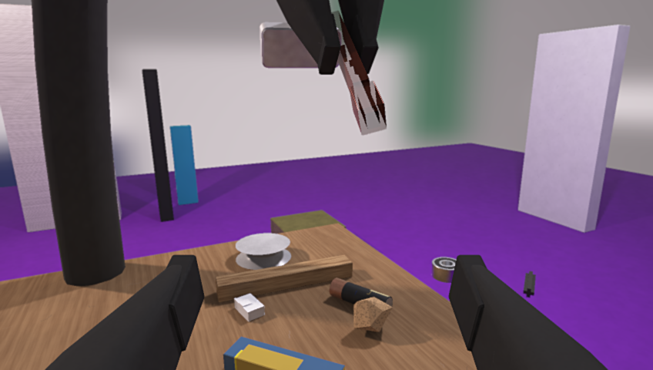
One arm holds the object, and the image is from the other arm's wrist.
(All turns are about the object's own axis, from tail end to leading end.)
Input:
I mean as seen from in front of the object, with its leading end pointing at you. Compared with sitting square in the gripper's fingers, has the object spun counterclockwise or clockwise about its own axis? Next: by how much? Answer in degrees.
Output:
17.5 deg counterclockwise
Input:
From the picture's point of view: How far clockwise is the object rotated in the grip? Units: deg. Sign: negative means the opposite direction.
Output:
-17.5
